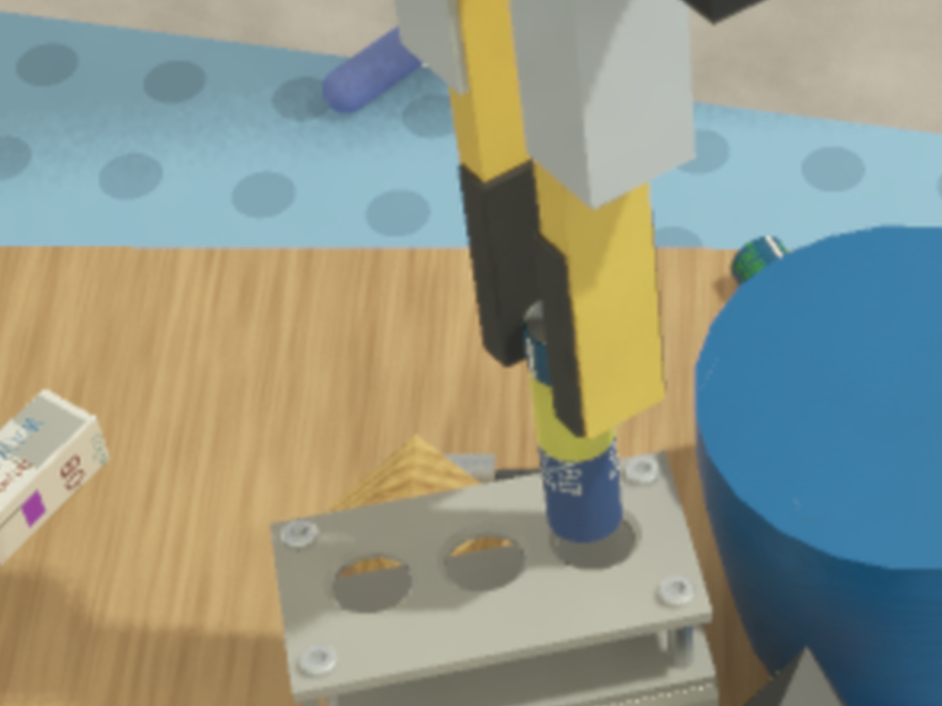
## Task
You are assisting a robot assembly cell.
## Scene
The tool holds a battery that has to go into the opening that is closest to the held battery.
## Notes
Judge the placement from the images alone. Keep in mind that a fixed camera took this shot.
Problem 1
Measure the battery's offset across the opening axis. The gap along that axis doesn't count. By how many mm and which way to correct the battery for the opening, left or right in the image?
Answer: 1 mm right
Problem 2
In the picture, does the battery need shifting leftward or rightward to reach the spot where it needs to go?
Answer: It needs shifting rightward.
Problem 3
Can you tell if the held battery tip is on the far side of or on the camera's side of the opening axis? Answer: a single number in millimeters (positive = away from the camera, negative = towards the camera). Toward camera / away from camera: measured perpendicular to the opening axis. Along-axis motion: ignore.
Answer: -1
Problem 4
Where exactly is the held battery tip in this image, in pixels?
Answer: [585, 516]
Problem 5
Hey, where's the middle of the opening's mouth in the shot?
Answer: [595, 536]
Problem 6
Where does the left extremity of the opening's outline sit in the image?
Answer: [555, 540]
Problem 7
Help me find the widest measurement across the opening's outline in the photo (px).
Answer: 79
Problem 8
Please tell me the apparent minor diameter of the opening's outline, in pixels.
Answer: 58
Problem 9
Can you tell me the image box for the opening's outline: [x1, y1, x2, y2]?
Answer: [555, 507, 634, 565]
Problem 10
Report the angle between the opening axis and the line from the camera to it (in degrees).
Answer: 43
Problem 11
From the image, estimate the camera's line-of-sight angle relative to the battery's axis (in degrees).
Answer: 43
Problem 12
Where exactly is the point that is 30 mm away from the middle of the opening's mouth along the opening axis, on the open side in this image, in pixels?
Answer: [583, 425]
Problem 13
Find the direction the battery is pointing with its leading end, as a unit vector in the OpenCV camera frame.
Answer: [0.02, 0.68, 0.73]
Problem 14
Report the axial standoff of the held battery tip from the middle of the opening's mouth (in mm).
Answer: 7
